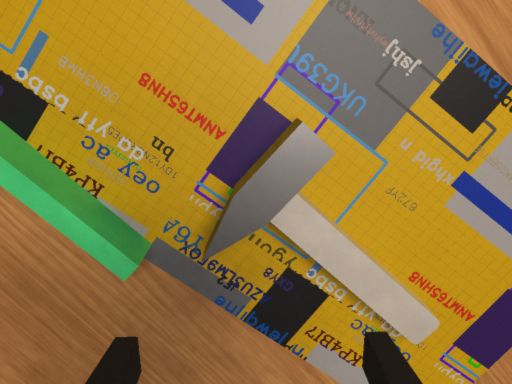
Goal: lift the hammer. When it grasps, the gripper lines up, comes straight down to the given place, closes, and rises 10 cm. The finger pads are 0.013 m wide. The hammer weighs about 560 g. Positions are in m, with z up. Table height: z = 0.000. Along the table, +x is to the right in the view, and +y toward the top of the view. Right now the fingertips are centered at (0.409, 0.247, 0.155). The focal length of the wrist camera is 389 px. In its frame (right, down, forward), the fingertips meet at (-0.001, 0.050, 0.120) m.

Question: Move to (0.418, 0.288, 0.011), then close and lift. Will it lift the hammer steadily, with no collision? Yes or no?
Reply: No

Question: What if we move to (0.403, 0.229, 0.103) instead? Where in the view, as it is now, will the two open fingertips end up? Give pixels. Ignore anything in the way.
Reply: (160, 311) and (313, 308)
